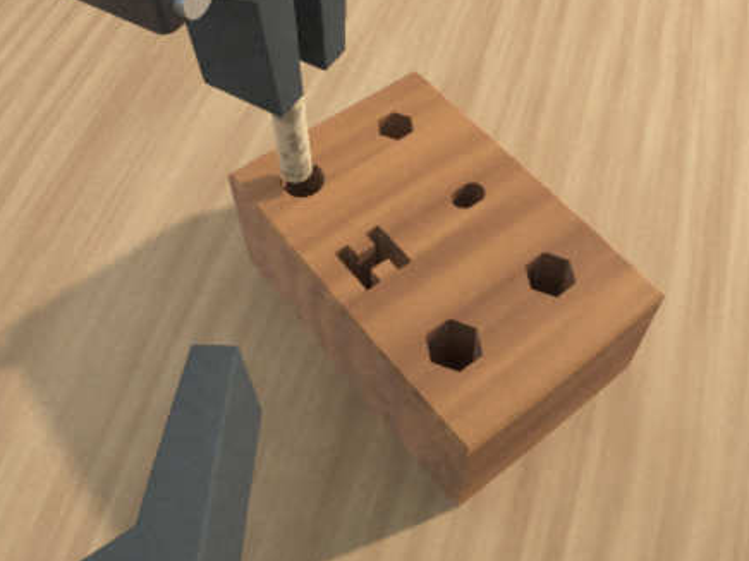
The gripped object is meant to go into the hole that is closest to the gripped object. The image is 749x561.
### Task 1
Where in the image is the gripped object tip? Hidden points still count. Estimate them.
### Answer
(296, 172)

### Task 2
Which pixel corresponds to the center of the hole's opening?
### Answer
(302, 179)

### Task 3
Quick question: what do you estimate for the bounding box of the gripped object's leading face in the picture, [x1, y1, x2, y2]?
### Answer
[284, 162, 309, 182]

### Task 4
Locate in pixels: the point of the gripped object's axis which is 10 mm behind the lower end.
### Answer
(291, 134)

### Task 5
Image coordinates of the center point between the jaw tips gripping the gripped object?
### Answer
(275, 65)

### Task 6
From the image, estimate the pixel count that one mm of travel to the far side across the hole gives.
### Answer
4.4

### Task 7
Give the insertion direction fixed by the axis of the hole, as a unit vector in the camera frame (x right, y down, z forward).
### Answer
[-0.05, 0.58, 0.81]

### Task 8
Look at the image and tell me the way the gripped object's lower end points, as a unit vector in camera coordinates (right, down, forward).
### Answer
[-0.06, 0.58, 0.81]

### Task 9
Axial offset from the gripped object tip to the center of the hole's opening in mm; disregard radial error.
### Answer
2.0 mm

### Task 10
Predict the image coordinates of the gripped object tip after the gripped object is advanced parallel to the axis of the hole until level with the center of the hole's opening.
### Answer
(297, 179)

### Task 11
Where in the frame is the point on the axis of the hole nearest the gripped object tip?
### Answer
(301, 172)

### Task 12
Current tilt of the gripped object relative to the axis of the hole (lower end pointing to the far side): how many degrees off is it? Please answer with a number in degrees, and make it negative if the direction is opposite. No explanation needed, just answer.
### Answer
0

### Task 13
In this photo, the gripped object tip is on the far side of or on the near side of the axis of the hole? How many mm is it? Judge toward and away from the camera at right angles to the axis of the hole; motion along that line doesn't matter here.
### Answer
0.2 mm to the far side
